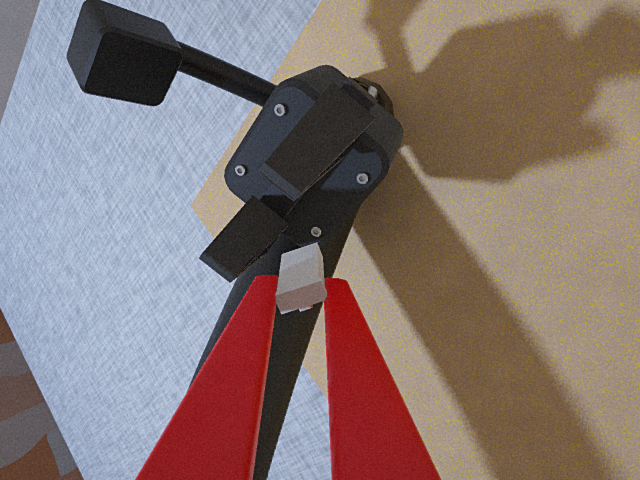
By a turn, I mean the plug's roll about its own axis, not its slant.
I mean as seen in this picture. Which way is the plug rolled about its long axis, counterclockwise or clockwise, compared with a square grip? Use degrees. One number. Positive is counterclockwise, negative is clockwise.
23
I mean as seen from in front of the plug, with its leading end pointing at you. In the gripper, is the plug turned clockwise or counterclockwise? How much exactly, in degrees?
clockwise, 23°
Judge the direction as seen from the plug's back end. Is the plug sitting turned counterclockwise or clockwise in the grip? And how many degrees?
counterclockwise, 23°
